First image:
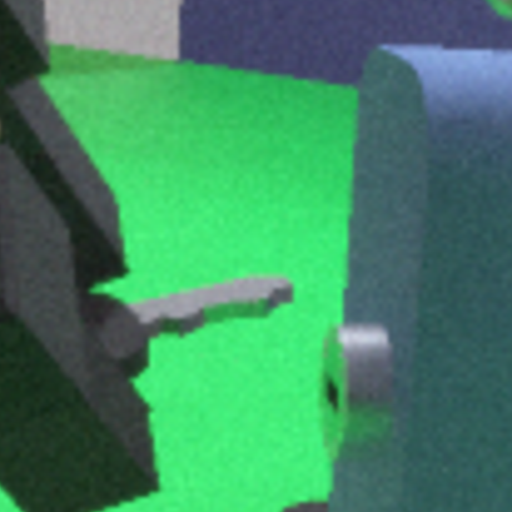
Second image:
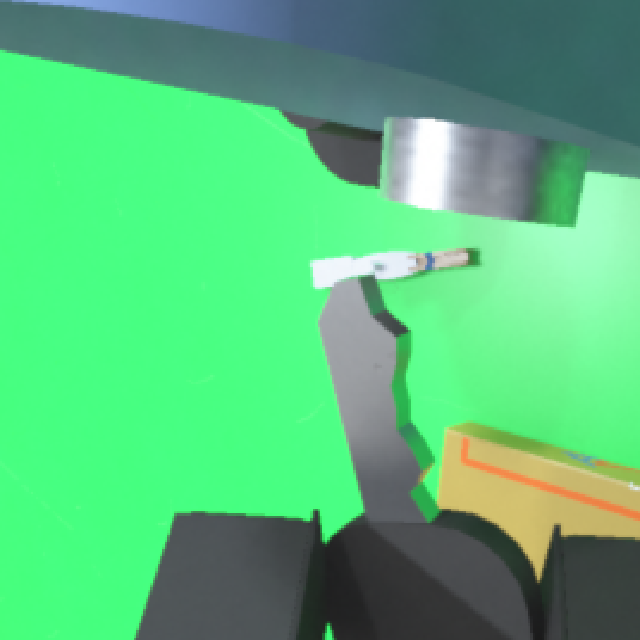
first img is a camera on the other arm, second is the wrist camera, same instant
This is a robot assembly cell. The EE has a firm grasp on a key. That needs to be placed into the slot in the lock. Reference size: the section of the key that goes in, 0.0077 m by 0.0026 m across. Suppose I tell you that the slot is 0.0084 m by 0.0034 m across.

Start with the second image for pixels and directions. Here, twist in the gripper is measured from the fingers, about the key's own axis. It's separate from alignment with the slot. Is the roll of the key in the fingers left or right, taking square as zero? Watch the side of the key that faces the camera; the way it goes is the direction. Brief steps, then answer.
Across its tip, its midline runs from (343, 278) to (366, 275)
Square in the fingers, that would run from (341, 279) to (368, 274)
So it's rolled about 25° left
Answer: left

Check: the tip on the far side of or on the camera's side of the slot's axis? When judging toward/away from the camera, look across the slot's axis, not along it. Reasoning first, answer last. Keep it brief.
The second image: tip at (354, 277), slot at (477, 211)
The first image: tip at (290, 289), slot at (331, 392)
Let g be the gap along the axis, d the offset away from the second image's camera, and s the offset to the right in the second image
s ≈ -9.9 mm
In the second image it looks 6.2 mm out along the axis: 1.0 g - 0.03 d = 6.2
In the first image it looks -13.4 mm across the axis (down is positive): 0.59 d + 0.81 s = -13.4
Solving: g = 5.9 mm, d = -9.1 mm
Answer: camera's side

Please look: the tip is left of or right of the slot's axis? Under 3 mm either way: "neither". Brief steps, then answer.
Tip at (354, 277), slot at (477, 211)
Gap along the axis ≈ 5.9 mm
Pushed straight in, it lands at (360, 198)
Its miss has a component of 117.3 px left
Scale that way ≈ 11.9 px/mm
Offset = 117.3 / 11.9 = 9.9 mm
Answer: left

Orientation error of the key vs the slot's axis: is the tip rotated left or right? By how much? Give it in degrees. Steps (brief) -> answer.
Tip at (354, 277)
30 mm back along its center line: (425, 594)
If it were straight, that would be at (330, 594)
The difference has a component of 94.1 px right
At about 10.19 px/mm, that's 94.1 / 10.19 = 9.2 mm
Its back end leans asin(9.2 / 30) = 18° that way, so its tip points left
Answer: 18 degrees left

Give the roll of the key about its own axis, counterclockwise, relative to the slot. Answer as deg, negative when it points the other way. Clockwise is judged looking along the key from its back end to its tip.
-8

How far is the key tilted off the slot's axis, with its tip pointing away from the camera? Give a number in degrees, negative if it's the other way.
1

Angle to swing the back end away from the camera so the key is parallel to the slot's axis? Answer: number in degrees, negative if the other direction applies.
1

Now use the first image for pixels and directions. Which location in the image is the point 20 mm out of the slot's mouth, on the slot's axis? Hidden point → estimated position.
(180, 391)

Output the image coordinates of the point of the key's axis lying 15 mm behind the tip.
(183, 314)

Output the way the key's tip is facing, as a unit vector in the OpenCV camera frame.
[0.91, -0.21, 0.36]

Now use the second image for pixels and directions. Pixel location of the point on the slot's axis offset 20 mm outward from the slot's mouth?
(448, 424)

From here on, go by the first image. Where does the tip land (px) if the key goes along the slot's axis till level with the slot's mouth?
(334, 290)
